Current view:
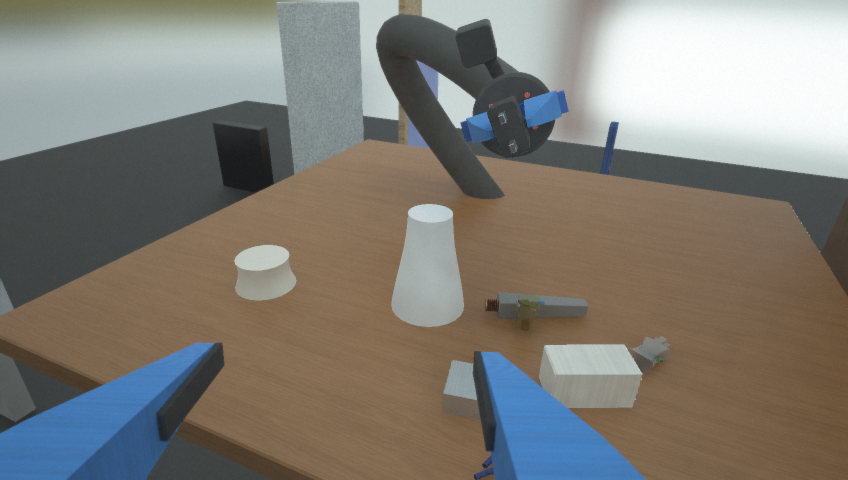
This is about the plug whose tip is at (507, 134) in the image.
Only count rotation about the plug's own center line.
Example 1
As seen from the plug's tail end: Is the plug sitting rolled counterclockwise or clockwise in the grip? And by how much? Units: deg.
clockwise, 5°
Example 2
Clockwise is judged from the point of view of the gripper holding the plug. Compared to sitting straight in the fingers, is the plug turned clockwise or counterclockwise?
clockwise
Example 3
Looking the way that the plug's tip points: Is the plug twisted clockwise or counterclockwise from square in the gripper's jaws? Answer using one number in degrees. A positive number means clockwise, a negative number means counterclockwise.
5
